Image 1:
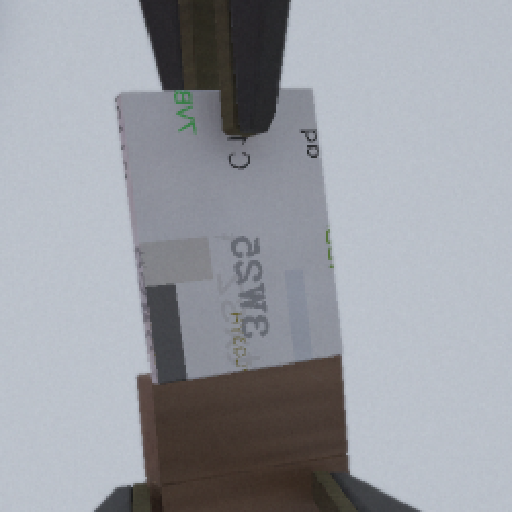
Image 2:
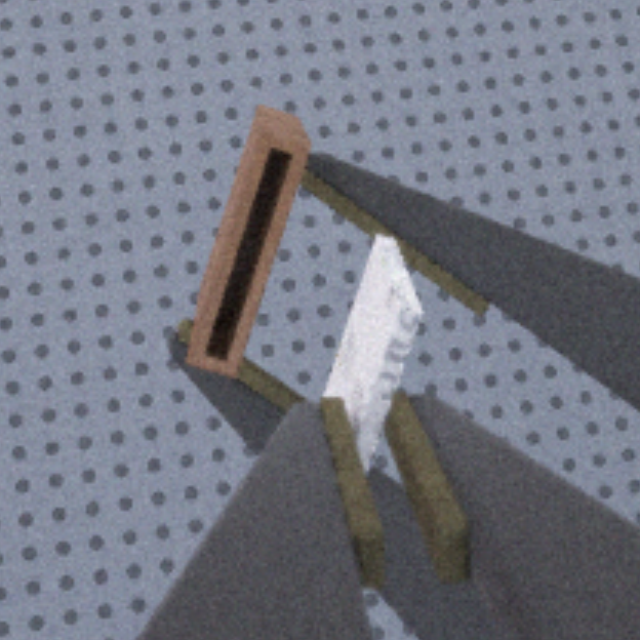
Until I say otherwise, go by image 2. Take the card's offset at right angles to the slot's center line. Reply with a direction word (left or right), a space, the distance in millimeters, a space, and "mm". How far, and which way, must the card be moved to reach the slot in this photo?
left 12 mm

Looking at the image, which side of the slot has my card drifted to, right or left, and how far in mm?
Right, 12 mm

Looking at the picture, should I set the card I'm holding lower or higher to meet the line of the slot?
higher

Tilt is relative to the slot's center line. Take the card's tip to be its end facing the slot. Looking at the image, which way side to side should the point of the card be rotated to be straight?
Left

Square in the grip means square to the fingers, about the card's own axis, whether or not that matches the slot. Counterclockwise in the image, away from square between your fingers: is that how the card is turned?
No

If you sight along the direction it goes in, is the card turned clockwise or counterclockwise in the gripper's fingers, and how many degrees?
Clockwise, 20.2 degrees

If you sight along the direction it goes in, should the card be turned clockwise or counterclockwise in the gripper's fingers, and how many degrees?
Counterclockwise, 20.2 degrees
